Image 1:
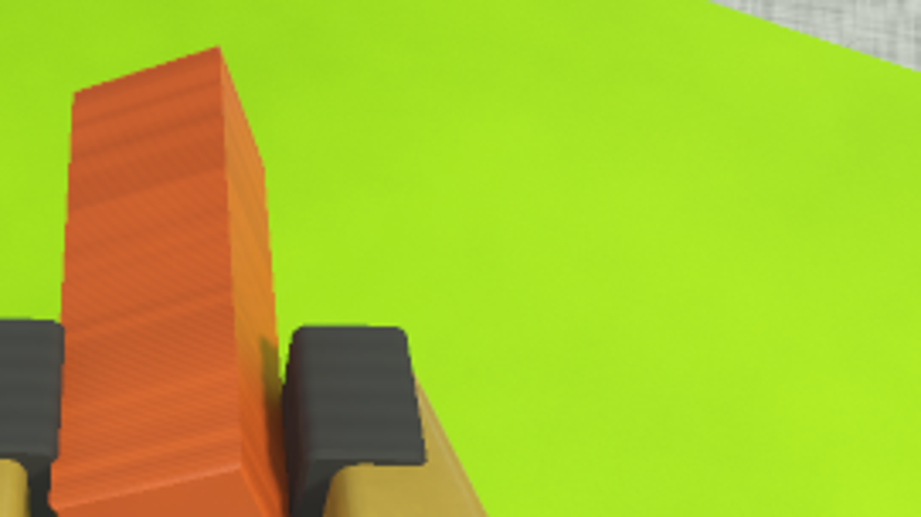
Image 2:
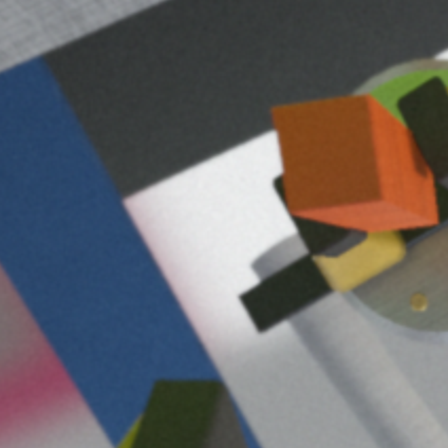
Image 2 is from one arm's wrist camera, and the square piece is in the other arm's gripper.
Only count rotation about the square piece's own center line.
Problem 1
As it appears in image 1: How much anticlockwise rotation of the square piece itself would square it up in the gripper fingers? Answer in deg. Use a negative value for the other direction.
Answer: -22
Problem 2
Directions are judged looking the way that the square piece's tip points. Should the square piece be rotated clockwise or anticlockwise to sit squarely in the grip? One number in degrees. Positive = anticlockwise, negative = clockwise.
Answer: -22
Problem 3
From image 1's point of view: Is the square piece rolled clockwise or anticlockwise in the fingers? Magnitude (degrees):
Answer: 22 degrees anticlockwise
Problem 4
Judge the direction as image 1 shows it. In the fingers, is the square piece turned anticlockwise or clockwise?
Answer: anticlockwise
